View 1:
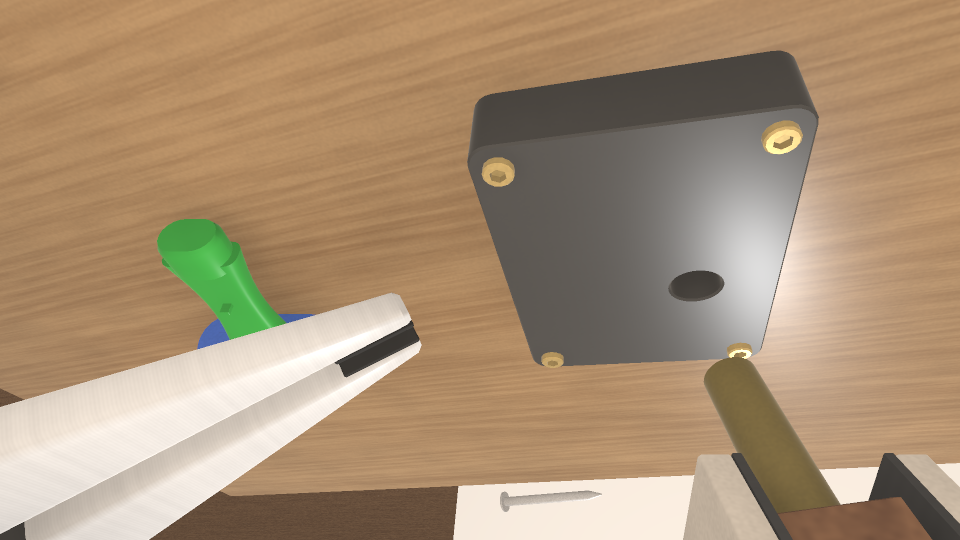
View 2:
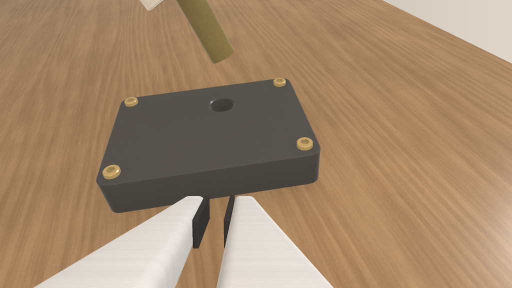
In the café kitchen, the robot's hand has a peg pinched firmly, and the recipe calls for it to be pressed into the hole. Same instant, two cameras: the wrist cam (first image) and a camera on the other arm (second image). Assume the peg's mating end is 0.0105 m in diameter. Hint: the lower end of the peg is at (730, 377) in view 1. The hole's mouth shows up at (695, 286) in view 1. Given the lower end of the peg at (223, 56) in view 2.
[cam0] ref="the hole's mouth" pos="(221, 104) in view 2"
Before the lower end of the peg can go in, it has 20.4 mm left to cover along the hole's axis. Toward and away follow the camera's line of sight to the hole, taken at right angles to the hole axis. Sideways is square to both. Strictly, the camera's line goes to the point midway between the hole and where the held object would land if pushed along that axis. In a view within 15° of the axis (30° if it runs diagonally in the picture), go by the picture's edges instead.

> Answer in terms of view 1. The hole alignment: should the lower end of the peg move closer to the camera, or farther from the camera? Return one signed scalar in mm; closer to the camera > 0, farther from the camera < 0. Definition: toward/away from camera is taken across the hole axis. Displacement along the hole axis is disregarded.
4
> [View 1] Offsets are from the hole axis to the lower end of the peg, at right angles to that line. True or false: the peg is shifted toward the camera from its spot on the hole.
False
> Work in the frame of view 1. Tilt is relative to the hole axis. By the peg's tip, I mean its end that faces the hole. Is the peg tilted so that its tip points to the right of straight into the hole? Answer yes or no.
no
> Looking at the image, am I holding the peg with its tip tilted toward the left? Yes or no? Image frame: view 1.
Yes
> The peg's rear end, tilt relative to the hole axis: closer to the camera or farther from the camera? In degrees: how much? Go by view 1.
closer, 20.3°
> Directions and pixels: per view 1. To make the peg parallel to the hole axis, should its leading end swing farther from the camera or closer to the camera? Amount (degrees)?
closer, 20.3°
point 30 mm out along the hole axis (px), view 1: (718, 415)
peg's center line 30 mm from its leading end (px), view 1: (798, 501)
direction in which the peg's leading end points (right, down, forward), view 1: [0.00, -0.50, 0.87]
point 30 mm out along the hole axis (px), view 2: (211, 38)
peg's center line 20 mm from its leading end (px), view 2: (197, 10)
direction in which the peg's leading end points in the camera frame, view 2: [0.45, 0.75, 0.49]
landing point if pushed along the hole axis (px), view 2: (229, 98)
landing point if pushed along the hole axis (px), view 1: (714, 294)
